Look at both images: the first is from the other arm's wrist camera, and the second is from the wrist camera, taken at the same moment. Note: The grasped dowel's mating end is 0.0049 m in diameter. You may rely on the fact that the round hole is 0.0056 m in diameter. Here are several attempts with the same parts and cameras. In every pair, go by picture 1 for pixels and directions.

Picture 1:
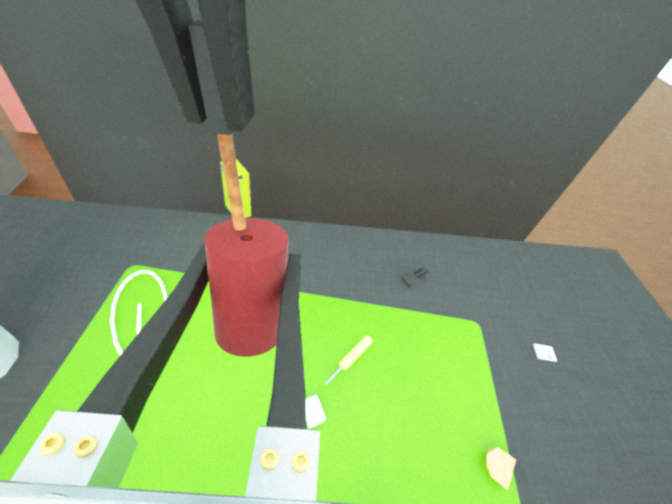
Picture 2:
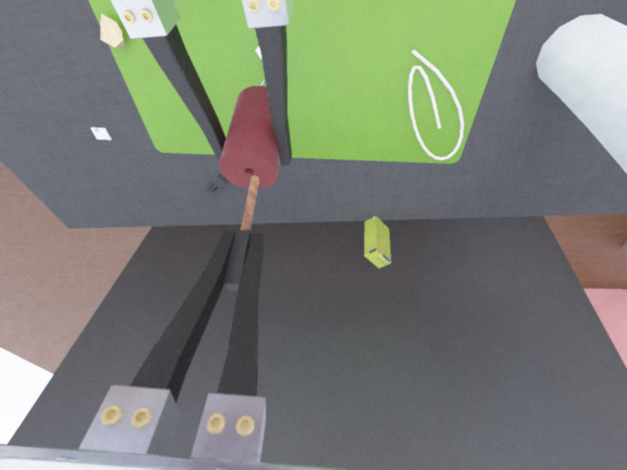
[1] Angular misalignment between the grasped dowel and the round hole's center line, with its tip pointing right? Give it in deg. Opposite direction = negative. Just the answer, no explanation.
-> 6
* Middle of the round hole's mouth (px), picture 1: (246, 237)
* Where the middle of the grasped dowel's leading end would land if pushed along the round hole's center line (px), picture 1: (240, 232)

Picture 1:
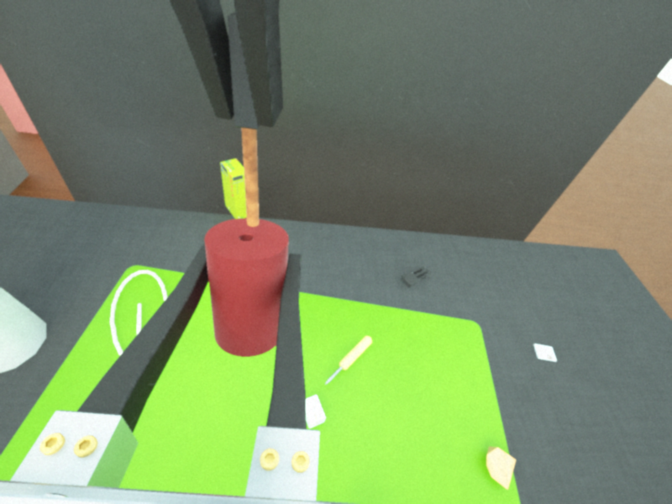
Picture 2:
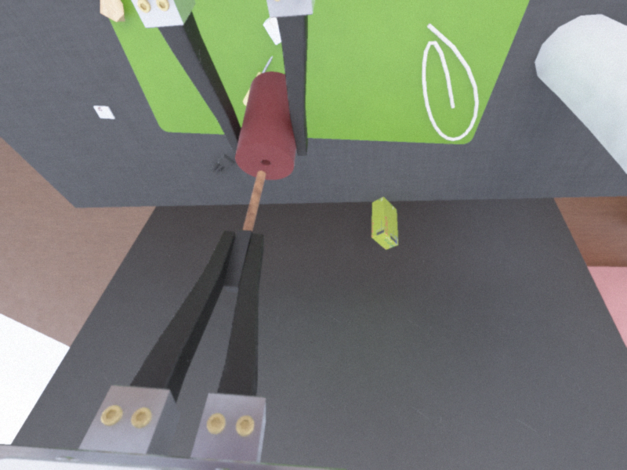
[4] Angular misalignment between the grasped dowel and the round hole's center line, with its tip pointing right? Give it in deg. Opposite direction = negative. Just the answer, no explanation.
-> 1
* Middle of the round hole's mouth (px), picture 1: (246, 237)
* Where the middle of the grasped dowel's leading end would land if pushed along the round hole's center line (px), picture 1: (253, 234)

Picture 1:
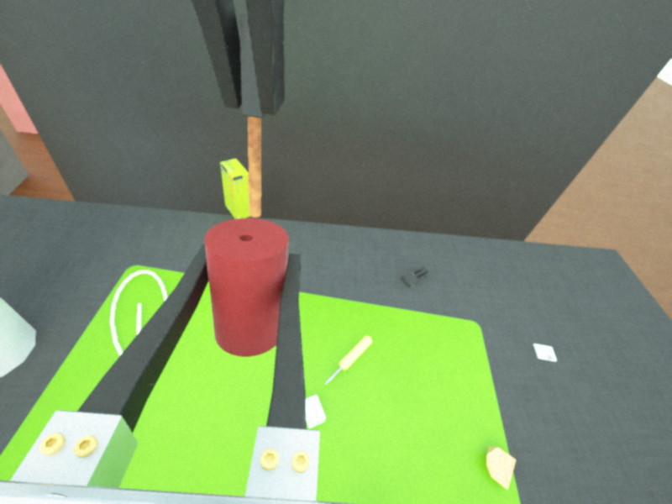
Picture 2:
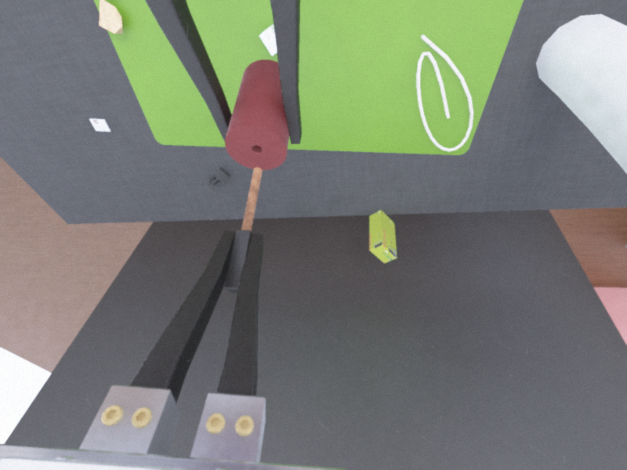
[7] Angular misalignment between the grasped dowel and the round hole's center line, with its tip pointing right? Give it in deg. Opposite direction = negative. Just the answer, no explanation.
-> 0
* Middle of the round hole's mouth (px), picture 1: (246, 237)
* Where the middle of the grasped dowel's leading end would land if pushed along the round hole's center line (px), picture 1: (255, 225)

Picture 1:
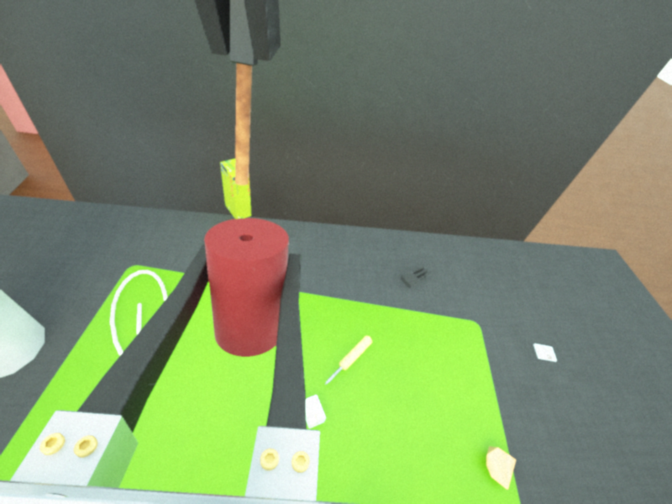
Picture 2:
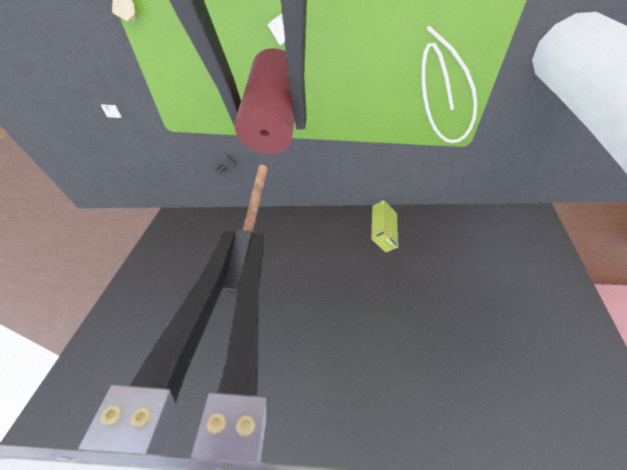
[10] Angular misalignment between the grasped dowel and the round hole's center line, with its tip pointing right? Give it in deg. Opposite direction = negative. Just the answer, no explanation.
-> -3
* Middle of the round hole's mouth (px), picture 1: (246, 237)
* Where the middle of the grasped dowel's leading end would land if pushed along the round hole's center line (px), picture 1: (243, 232)

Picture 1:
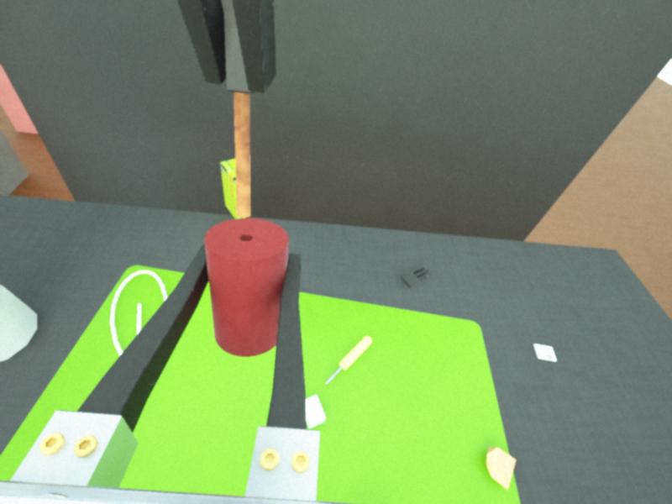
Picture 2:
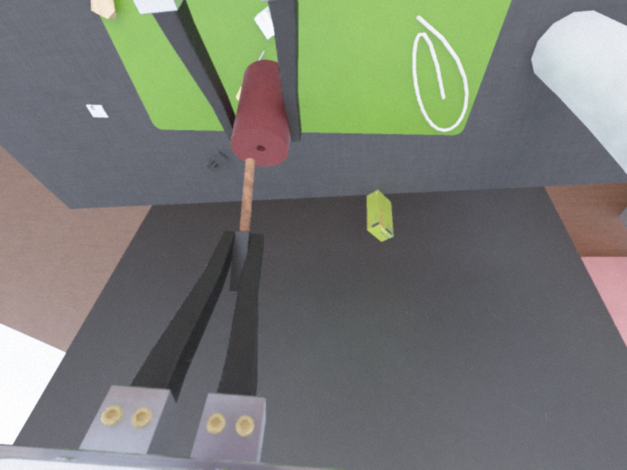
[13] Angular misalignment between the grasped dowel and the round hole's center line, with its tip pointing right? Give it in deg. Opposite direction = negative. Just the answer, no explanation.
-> -1
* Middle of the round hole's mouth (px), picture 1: (246, 237)
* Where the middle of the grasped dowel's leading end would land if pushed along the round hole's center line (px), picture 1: (244, 249)
